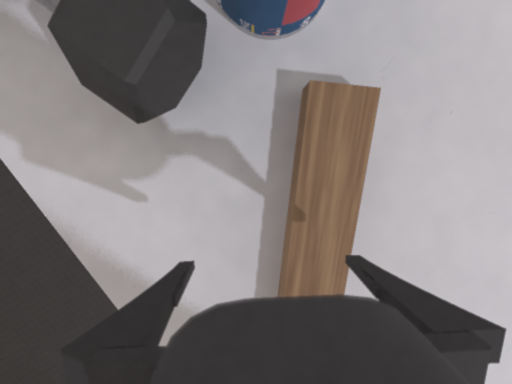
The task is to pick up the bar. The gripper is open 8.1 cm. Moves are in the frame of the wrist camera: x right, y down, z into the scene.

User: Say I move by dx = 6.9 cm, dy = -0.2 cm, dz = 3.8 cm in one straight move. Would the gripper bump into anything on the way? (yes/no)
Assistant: yes

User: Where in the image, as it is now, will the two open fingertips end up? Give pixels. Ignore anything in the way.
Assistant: (307, 243) and (420, 239)

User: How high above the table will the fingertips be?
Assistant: 1.1 cm

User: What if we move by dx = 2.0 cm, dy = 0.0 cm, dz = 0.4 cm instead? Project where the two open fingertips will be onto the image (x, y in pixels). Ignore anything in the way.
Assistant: (232, 261) and (377, 256)

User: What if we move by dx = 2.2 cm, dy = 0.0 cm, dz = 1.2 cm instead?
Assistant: (237, 257) and (374, 252)

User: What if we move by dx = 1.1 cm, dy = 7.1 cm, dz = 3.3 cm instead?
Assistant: (223, 352) and (341, 347)
